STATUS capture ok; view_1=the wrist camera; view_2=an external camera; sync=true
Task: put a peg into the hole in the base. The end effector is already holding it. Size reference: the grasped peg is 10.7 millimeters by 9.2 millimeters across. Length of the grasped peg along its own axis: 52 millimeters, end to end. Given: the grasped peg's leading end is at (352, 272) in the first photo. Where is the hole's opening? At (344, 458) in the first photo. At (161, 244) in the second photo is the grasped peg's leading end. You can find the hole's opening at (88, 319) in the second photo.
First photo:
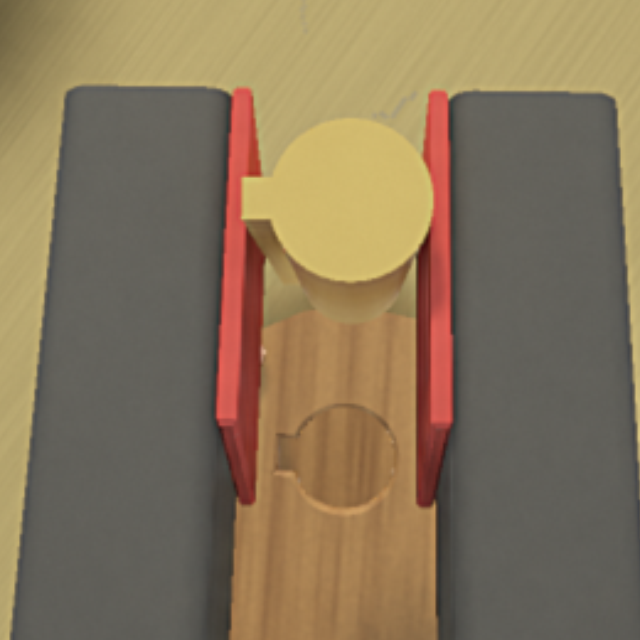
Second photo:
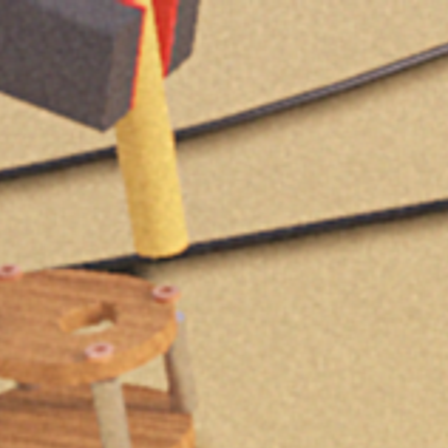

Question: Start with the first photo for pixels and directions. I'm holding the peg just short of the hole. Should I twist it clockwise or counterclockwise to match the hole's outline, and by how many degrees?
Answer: Clockwise, 3 degrees.
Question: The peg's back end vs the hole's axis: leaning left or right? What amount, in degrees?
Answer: 0°
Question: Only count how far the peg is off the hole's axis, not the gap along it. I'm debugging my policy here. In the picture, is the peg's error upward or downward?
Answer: Upward
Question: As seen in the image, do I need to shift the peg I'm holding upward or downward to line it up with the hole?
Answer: downward
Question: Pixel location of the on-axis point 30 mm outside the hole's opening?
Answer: (342, 474)
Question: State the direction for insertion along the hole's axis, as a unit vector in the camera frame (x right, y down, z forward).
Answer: [0.01, 0.13, 0.99]
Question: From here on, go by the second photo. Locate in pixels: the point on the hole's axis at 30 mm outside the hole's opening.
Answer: (61, 162)
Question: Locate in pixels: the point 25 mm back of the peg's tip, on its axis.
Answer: (139, 109)
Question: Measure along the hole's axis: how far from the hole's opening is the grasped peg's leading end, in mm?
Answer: 16 mm
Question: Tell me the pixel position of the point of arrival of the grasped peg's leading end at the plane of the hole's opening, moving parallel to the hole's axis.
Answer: (175, 329)
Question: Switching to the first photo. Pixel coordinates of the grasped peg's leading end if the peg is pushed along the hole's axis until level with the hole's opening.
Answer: (352, 285)
